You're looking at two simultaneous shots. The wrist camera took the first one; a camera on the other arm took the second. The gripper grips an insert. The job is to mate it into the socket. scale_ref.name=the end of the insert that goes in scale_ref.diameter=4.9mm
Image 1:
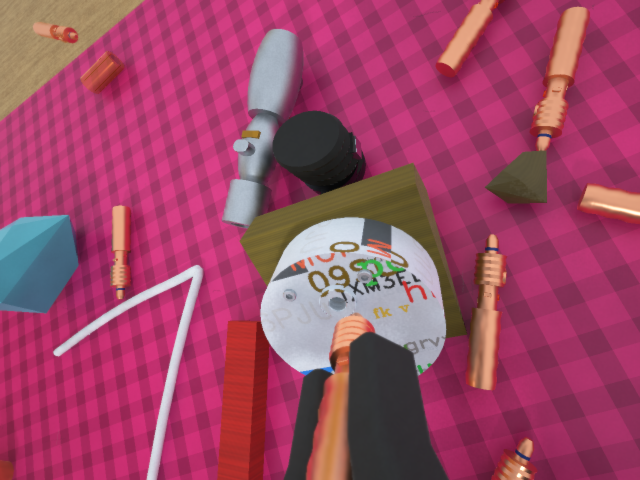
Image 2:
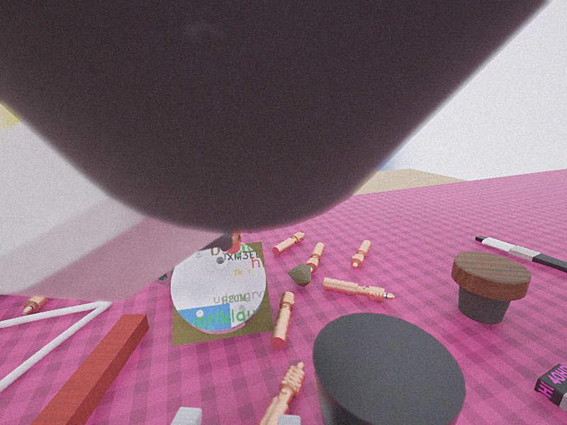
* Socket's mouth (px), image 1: [337, 304]
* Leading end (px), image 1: [356, 316]
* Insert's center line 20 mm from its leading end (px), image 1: [351, 362]
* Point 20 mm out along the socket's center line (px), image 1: [328, 351]
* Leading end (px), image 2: [231, 252]
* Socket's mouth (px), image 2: [220, 260]
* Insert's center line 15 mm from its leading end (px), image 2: [232, 240]
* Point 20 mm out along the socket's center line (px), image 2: [218, 250]
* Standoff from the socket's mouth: 9.6 mm
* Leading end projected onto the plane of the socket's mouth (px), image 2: [232, 256]
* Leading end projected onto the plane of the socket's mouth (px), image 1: [359, 295]
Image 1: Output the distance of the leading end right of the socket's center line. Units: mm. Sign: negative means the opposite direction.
6.5
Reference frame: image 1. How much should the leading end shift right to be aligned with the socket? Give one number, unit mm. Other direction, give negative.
-6.5
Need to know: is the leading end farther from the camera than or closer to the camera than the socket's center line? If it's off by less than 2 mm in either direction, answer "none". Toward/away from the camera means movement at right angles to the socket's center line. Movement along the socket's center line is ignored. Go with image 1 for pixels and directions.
Closer
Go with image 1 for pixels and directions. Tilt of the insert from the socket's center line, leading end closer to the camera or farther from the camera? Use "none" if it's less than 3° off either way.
Farther
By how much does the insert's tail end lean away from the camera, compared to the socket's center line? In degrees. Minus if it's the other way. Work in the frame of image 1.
-8
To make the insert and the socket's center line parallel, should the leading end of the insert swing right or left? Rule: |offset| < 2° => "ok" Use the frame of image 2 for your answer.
Right
